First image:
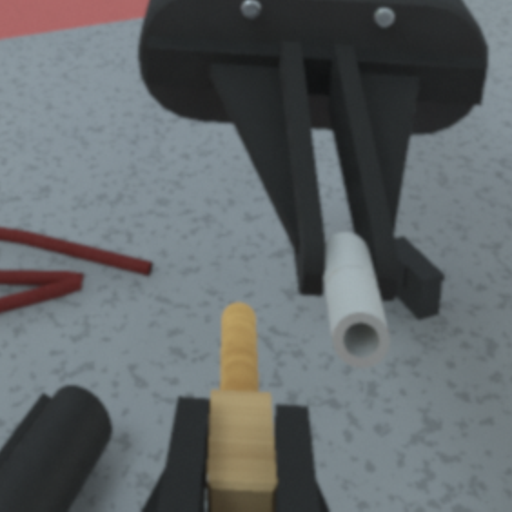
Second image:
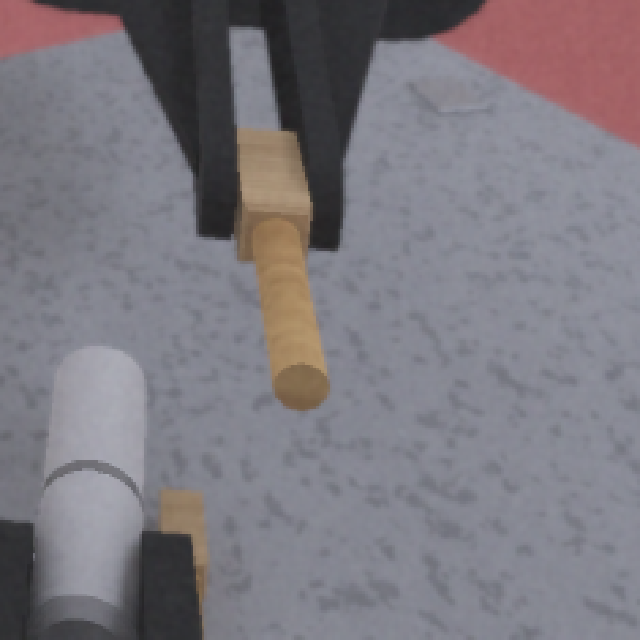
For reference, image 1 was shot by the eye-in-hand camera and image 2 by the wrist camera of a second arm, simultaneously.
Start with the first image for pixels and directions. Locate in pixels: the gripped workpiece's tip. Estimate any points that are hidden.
(238, 319)
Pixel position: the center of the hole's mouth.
(361, 340)
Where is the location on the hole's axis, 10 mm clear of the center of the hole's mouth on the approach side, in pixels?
(370, 388)
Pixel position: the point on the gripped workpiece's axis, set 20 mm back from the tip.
(239, 420)
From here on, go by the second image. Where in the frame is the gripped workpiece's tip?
(301, 387)
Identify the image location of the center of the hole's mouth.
(100, 384)
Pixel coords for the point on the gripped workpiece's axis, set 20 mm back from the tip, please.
(274, 234)
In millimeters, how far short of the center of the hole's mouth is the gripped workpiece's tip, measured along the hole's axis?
0.2 mm
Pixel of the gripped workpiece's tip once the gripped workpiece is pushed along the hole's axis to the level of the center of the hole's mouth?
(301, 389)
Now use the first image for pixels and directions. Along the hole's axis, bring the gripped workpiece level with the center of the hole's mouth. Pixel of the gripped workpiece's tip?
(238, 318)
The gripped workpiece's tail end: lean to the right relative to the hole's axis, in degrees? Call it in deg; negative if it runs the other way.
2
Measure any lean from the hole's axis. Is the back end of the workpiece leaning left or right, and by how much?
Right, 2°
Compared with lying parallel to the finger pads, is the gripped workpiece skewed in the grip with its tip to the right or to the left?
Left
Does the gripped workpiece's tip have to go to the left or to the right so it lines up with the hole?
Right
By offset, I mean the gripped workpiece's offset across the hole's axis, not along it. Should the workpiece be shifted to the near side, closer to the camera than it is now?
No
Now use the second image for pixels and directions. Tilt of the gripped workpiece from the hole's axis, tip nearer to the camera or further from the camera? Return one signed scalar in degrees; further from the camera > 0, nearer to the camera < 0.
0
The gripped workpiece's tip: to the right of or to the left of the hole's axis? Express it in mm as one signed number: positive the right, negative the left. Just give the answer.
18.4
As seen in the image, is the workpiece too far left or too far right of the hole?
Too far right
